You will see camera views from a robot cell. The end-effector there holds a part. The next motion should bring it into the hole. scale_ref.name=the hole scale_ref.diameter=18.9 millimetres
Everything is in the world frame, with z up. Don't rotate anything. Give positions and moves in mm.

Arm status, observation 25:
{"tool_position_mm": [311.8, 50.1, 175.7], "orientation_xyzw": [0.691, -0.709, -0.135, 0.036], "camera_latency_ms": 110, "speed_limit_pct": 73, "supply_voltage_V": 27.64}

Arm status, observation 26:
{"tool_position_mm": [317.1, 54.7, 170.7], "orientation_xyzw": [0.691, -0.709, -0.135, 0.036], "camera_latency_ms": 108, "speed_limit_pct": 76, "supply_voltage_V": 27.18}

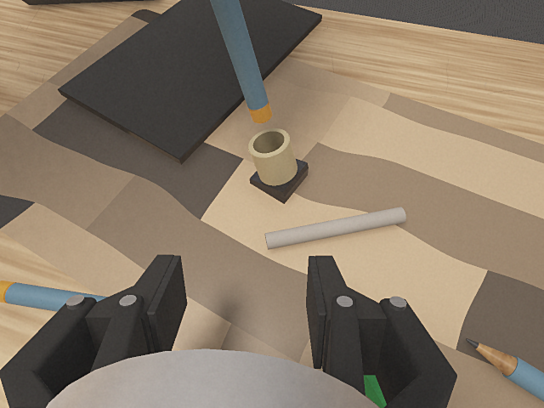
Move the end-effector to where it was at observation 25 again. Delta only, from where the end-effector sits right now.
[-5.3, -4.6, 5.0]
